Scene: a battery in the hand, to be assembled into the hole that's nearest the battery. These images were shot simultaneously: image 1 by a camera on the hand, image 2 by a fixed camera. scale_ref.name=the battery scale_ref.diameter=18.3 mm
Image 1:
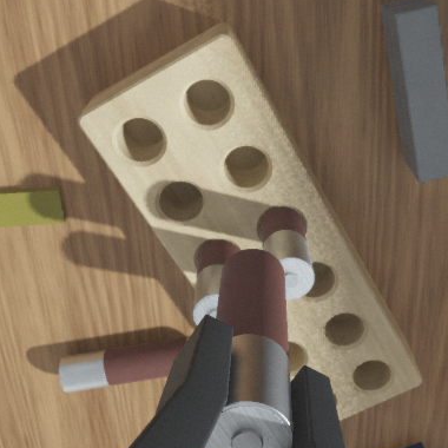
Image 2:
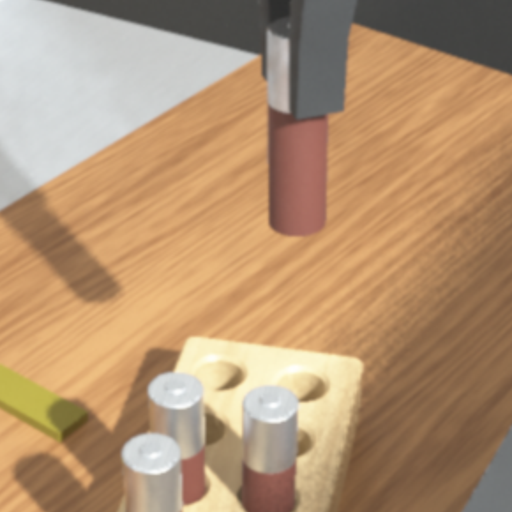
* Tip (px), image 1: (253, 276)
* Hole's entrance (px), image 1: (246, 168)
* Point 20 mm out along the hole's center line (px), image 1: (247, 187)
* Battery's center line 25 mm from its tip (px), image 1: (251, 325)
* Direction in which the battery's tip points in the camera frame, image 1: [0.01, -0.40, 0.91]
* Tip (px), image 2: (297, 222)
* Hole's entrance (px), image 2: (285, 438)
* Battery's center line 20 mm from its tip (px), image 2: (297, 166)
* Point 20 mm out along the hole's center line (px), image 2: (286, 395)
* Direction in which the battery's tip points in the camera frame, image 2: [0.04, 0.79, 0.61]
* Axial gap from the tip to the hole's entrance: 89.9 mm
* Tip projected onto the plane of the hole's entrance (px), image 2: (289, 435)
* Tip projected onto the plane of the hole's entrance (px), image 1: (246, 163)
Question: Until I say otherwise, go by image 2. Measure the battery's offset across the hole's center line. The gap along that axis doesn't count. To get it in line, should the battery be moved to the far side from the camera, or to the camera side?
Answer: To the camera side, 1.8 mm.
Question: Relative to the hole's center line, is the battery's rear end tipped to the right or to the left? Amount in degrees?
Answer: 1.3° left
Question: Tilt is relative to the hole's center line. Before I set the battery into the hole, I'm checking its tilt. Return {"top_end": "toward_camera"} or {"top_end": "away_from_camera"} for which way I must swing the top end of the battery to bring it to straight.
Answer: {"top_end": "toward_camera"}
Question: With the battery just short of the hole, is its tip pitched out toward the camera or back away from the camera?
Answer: Out toward the camera
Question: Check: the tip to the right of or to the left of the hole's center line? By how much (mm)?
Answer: 1.5 mm right
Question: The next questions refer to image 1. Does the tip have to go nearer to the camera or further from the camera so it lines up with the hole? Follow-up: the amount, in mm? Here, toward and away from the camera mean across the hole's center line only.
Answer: 2.3 mm further
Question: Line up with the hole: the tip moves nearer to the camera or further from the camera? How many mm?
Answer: 2.3 mm further
